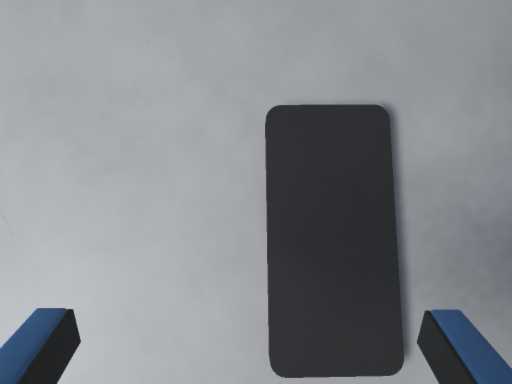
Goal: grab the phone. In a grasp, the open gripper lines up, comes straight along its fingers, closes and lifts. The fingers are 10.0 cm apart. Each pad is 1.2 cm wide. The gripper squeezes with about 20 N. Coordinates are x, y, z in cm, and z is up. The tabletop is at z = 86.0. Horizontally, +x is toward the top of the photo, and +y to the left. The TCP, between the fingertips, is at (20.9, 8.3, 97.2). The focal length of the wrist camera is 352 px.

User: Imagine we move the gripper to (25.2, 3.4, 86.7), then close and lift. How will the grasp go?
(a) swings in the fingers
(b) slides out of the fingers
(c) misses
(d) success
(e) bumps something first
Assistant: d

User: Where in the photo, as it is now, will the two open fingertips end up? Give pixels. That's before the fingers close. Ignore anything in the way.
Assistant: (248, 205) and (413, 206)

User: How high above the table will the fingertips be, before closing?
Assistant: 0.7 cm

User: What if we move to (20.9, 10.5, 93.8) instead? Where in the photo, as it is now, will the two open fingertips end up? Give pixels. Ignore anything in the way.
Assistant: (61, 302) and (321, 304)
